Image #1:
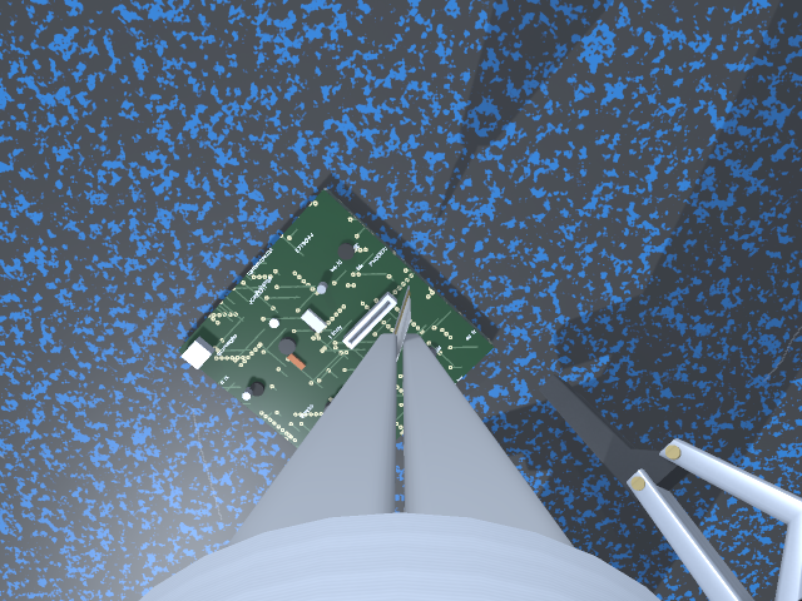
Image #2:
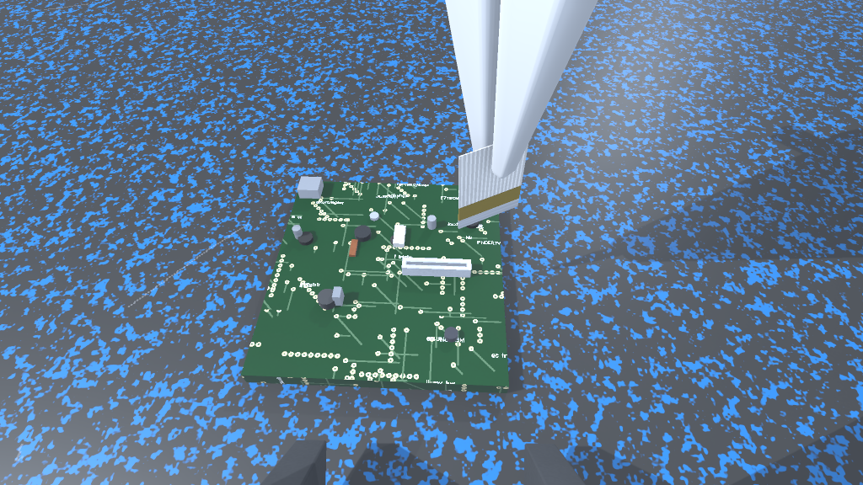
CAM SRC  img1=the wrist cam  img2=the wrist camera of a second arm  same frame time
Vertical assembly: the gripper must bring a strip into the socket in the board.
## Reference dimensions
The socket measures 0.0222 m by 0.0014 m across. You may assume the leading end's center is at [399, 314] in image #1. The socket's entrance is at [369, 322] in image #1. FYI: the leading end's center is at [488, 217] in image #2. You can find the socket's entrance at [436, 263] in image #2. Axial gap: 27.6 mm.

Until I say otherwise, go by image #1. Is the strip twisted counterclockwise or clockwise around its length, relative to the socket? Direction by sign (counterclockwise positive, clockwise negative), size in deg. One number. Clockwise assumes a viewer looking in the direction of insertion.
26
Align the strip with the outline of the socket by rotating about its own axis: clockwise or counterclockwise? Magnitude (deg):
26° clockwise
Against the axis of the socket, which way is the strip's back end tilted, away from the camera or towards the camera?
away
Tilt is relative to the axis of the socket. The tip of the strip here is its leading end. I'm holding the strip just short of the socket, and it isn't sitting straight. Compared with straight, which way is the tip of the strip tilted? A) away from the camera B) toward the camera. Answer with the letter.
B
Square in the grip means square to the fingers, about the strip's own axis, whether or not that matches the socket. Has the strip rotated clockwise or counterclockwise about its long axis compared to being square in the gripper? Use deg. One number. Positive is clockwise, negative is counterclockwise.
17
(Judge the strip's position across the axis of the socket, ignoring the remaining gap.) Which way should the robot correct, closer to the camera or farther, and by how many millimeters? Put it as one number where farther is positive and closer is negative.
+13 mm
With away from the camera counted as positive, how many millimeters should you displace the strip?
13 mm
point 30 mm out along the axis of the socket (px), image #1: [364, 350]
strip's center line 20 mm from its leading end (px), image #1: [399, 337]
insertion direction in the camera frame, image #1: [0.01, -0.28, 0.96]
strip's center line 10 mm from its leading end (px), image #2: [490, 196]
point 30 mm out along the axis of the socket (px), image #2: [436, 209]
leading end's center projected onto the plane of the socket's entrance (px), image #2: [481, 265]
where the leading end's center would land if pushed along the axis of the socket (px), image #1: [400, 292]
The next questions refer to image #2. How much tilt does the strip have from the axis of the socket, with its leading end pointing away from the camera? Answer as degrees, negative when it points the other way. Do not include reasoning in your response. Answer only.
2
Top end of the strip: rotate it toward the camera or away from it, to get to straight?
Away
